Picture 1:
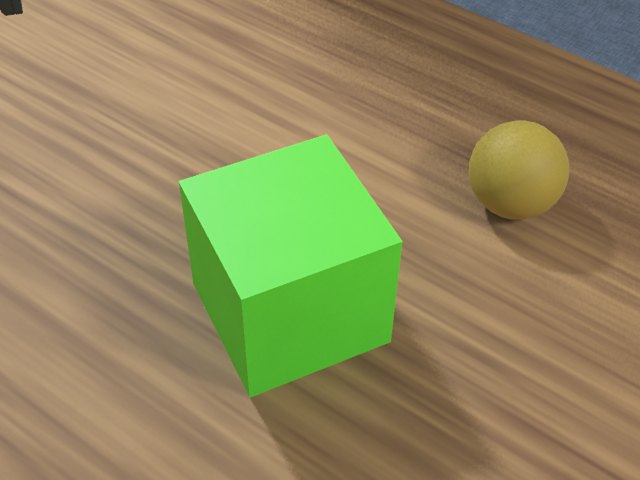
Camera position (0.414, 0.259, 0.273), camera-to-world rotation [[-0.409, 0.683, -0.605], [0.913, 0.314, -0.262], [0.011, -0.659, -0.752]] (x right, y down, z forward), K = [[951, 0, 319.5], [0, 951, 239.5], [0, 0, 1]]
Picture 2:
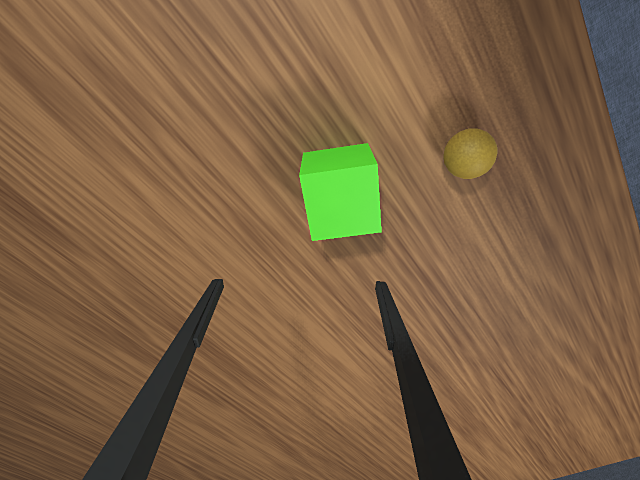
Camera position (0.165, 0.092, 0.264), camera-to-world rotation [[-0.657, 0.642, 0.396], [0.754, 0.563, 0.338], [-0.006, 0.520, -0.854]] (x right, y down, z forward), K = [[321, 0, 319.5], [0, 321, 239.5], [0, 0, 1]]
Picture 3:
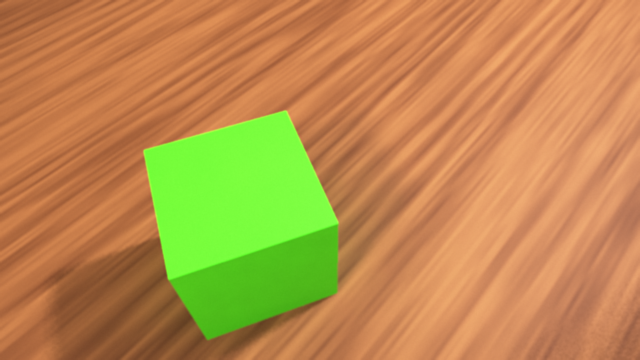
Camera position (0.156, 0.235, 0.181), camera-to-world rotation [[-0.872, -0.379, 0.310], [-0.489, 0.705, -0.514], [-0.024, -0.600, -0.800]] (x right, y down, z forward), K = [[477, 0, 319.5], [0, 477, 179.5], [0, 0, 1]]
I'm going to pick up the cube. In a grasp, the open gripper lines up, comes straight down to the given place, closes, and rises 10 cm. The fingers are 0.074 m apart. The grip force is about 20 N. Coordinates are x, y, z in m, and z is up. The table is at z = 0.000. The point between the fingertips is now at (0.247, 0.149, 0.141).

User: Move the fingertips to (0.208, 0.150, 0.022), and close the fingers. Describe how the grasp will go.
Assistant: It slips out as the fingers close.
